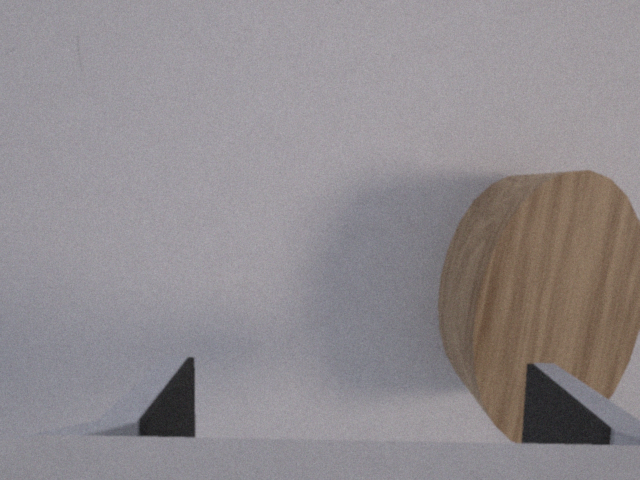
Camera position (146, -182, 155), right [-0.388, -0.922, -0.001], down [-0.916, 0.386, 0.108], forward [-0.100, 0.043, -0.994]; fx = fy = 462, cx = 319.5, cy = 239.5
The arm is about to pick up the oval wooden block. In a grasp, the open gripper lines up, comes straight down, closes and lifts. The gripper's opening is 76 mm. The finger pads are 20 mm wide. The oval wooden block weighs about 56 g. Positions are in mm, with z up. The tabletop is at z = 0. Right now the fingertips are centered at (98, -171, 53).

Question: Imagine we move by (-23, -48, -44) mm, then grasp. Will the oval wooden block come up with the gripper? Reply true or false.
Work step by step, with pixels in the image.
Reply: Open fingertips: (394, 345) and (626, 349)
Their height above the table: 8 mm
Way in: clear.
The fingers overlap it by 28 mm from their tips.
Width at the pads: 41 mm
Once gripped, the pads press on it about 10° from head-on.
Weight: about 56 g
Center of mass: (527, 297), 19 mm horizontally from the middle of where it's gripped
The pads can hold that.
Answer: true

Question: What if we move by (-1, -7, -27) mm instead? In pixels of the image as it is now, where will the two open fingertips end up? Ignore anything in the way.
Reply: (244, 350) and (506, 355)

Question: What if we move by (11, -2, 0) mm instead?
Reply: (184, 354) and (515, 361)

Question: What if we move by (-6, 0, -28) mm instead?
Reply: (229, 372) and (488, 377)

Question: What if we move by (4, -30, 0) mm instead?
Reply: (305, 333) and (638, 339)

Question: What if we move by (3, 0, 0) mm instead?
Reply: (190, 389) and (519, 395)

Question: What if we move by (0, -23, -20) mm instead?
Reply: (290, 335) and (569, 340)
